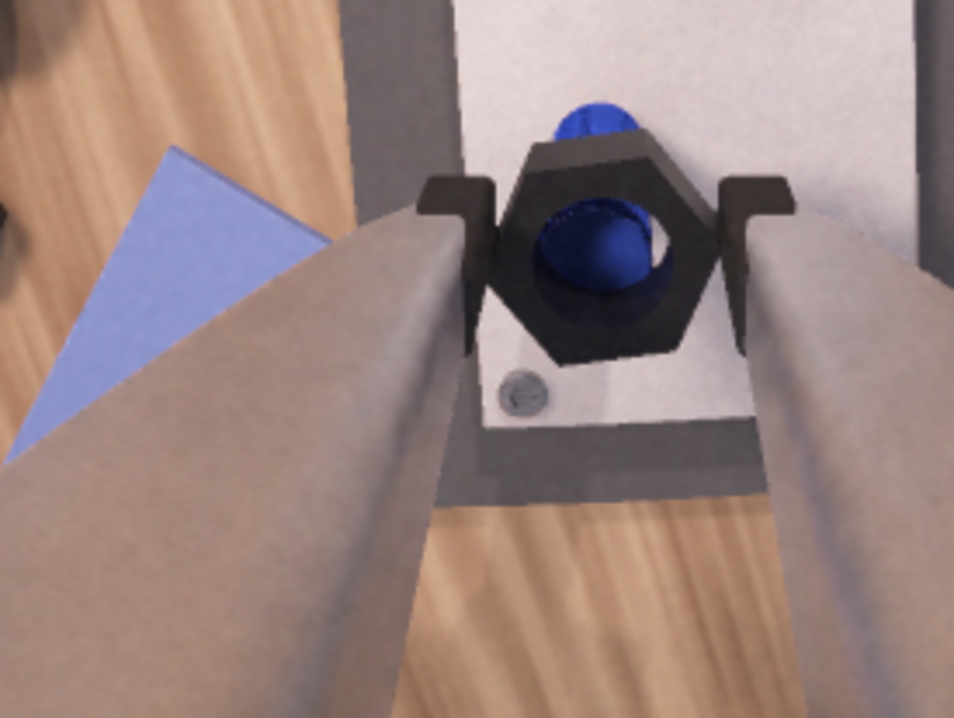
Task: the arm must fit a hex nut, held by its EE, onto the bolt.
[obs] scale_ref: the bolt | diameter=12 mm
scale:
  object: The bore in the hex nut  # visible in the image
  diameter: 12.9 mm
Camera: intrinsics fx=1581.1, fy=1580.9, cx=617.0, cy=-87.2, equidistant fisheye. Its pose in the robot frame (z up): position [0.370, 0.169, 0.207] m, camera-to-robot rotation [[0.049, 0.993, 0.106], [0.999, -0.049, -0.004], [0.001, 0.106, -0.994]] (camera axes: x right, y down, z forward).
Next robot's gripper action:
Move the hex nut 0.8 mm left and 4.0 mm away from the camera. Then push it straight on.
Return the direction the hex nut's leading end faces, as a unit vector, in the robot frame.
[-0.02, 0.00, -1.00]
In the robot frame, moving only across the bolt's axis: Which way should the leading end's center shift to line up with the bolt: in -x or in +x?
+x
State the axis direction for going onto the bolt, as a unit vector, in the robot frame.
[0.00, 0.00, -1.00]
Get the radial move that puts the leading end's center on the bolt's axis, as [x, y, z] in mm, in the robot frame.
[3.9, -1.1, 0.0]
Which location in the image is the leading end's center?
(603, 228)
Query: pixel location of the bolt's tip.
(593, 266)
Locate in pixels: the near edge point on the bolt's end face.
(595, 210)
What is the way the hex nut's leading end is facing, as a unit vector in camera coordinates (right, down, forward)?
[0.00, -0.13, 0.99]
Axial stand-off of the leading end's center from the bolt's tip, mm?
0.4 mm
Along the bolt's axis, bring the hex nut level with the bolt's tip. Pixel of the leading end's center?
(603, 227)
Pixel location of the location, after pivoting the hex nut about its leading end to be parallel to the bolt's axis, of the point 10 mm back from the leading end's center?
(602, 261)
